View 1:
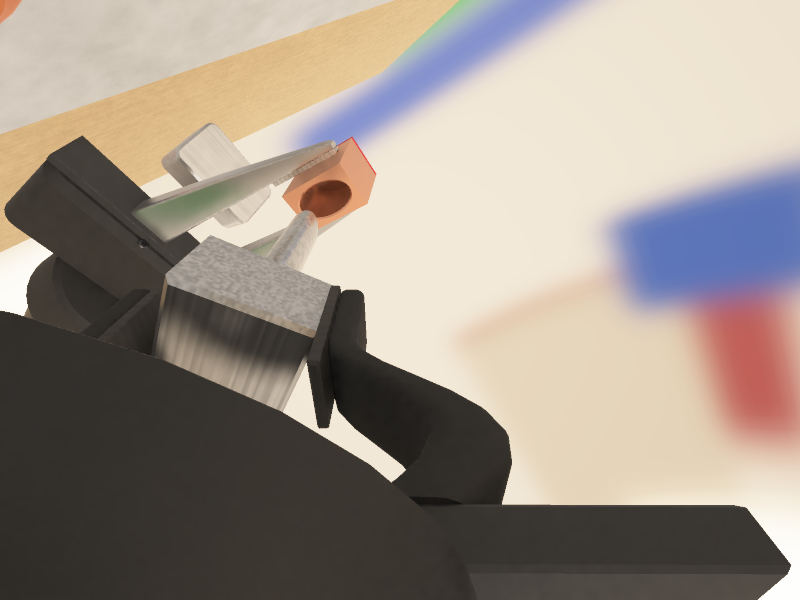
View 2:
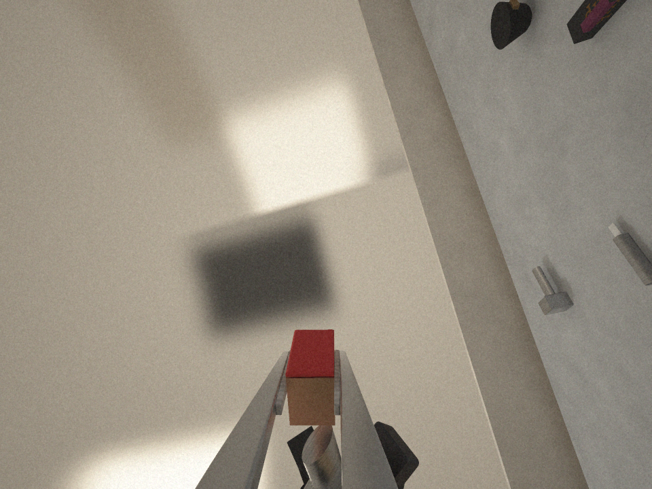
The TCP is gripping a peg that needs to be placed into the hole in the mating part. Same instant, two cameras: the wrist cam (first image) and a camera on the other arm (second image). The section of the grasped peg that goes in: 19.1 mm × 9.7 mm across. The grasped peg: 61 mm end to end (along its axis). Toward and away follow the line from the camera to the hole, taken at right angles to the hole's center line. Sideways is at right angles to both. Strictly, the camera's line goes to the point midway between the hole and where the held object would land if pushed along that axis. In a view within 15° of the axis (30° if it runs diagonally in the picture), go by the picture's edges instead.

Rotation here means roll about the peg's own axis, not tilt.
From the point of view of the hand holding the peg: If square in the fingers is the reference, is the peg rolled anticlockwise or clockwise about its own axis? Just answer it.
clockwise
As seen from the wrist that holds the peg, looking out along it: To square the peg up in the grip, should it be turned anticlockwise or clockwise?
anticlockwise
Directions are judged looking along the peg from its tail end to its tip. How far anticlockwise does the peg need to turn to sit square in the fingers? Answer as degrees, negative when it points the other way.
26
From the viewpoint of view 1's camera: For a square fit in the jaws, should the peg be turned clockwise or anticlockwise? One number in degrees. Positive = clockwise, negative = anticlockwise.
-26
